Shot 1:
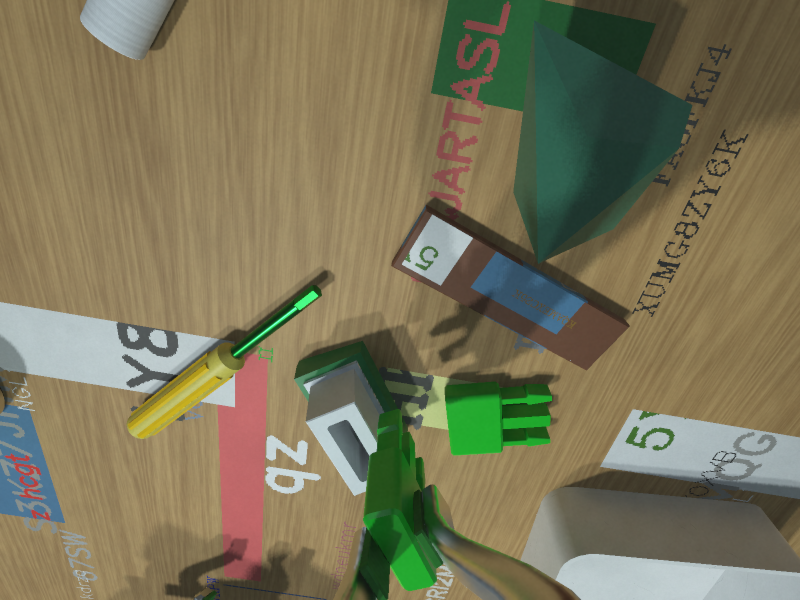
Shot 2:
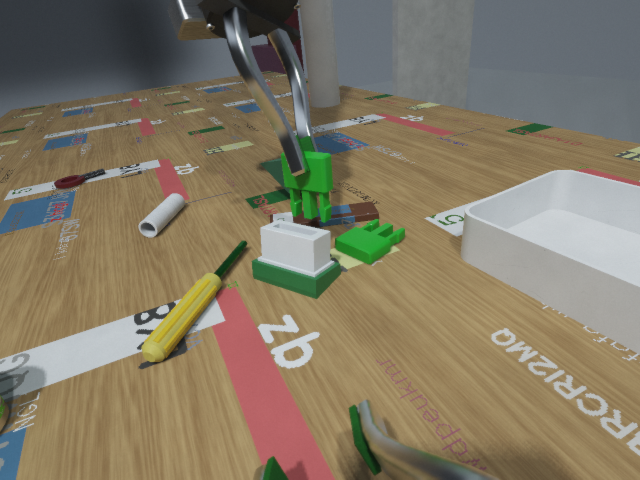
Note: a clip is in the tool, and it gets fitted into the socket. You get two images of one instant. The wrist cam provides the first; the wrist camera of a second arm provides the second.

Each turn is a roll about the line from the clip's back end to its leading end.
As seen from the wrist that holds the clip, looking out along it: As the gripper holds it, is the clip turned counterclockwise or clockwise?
Clockwise
